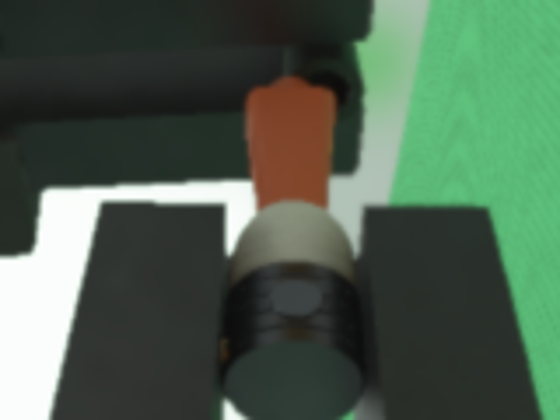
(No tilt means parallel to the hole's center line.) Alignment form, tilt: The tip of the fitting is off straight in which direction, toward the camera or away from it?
The tip is off straight by 5° away from the camera.

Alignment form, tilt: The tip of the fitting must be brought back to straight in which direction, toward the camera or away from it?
The tip must be brought back 5° toward the camera.

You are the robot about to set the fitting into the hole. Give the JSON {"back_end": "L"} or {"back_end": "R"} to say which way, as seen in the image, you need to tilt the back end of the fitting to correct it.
{"back_end": "R"}

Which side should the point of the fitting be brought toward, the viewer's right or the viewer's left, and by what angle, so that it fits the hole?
The viewer's left, 2°

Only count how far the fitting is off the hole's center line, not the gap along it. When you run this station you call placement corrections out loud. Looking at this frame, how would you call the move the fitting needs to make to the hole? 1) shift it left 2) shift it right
2

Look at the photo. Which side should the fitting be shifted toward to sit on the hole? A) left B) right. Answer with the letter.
B
